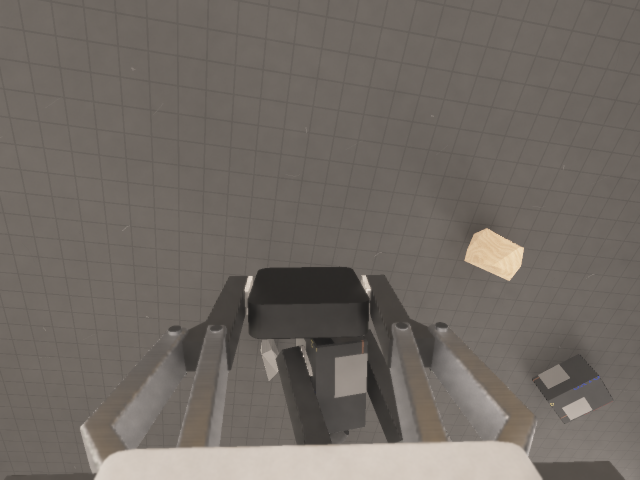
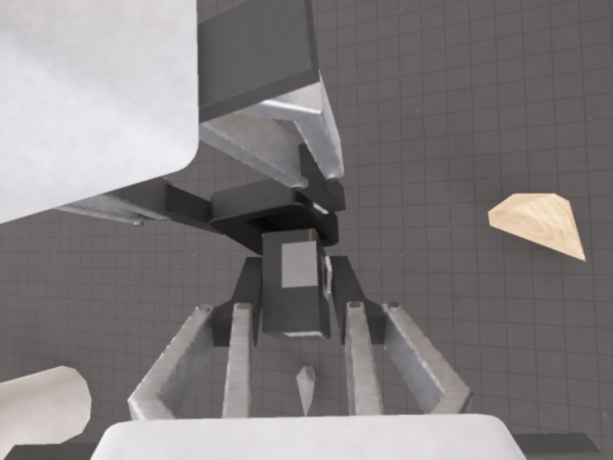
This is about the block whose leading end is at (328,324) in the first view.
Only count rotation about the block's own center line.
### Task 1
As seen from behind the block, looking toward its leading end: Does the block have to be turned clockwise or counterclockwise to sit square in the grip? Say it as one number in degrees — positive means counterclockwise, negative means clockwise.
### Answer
-12
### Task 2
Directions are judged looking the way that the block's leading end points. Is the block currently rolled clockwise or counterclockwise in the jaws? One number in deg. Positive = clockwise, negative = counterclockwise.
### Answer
-12
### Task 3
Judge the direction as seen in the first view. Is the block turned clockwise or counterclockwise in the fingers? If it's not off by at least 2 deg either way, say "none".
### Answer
Clockwise
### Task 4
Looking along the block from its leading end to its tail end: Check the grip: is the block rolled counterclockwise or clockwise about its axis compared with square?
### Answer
Clockwise
